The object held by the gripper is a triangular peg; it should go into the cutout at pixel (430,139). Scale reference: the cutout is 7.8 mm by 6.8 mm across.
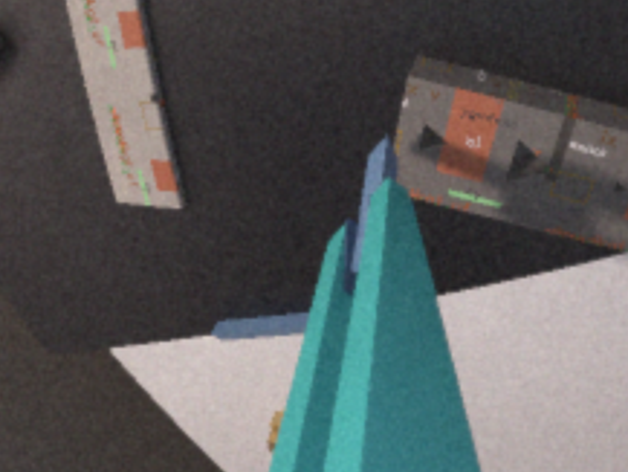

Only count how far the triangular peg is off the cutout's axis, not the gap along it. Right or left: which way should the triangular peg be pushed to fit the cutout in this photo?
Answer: It should be pushed to the right.

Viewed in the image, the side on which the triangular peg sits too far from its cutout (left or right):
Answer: Left

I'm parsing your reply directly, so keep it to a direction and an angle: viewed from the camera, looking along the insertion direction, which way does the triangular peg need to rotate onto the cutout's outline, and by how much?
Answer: counterclockwise 27°

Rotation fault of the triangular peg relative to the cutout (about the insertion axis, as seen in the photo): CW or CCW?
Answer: CW

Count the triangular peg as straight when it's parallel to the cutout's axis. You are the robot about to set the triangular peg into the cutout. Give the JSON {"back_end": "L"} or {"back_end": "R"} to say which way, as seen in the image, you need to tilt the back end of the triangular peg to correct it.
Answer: {"back_end": "L"}

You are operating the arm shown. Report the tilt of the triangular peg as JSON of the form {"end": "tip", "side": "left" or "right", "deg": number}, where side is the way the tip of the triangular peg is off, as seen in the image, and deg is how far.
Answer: {"end": "tip", "side": "left", "deg": 8}

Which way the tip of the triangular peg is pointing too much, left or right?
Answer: It points too much to the left.
